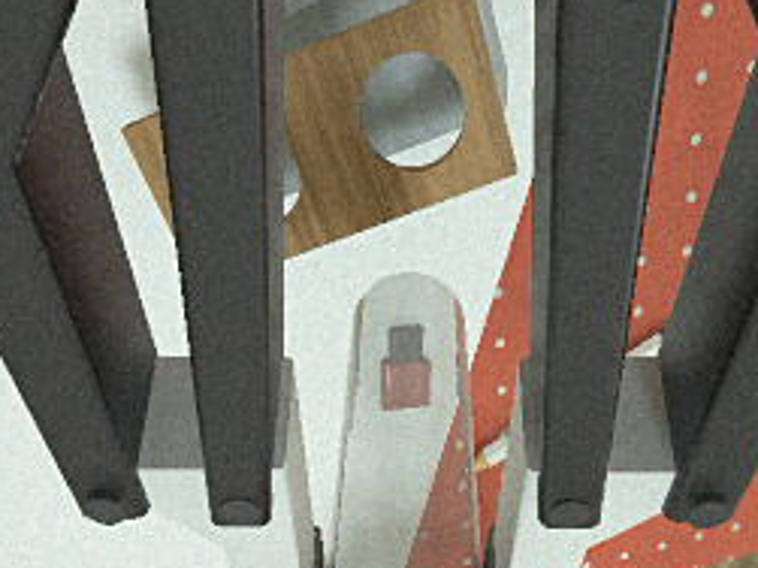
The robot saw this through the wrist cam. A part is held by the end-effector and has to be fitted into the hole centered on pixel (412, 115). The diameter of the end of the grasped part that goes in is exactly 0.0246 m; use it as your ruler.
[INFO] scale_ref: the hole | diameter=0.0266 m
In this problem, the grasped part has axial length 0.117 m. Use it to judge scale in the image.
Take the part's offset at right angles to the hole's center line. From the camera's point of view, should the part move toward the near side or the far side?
Toward the near side.
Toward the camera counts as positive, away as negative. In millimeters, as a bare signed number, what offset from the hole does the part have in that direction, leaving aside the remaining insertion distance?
-23
